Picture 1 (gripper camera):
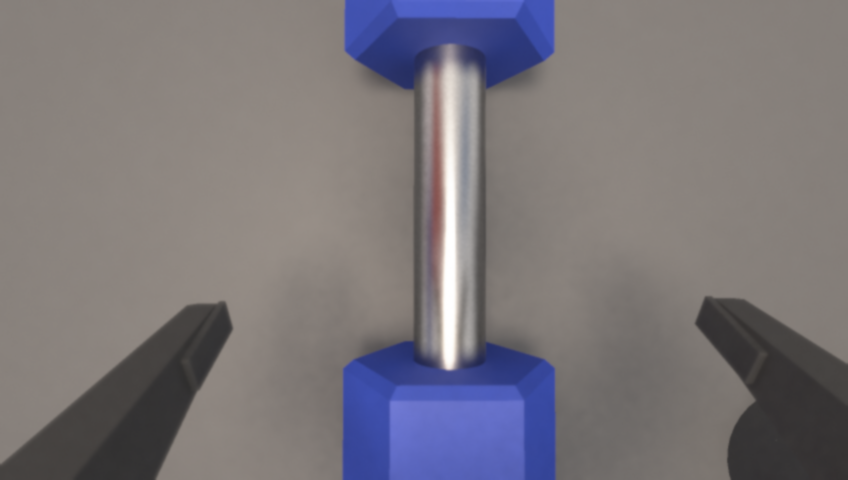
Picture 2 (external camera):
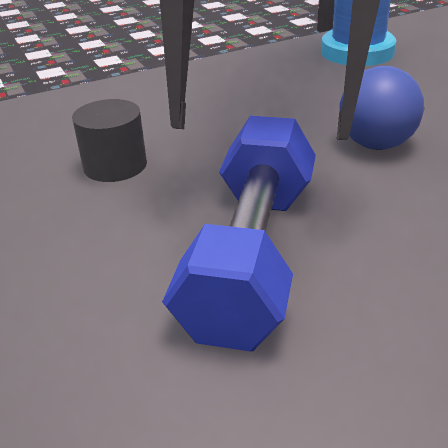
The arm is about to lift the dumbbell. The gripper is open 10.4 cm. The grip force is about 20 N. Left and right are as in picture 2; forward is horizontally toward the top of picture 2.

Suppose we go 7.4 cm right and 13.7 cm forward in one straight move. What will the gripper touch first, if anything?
Nothing
